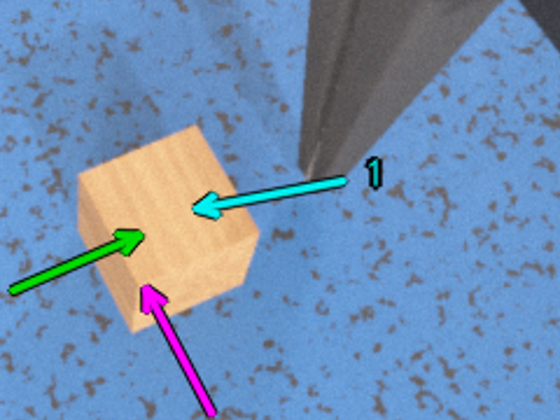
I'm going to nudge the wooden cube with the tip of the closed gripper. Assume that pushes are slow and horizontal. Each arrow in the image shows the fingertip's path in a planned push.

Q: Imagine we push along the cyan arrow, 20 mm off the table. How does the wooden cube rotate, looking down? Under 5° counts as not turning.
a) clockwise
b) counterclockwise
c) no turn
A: c
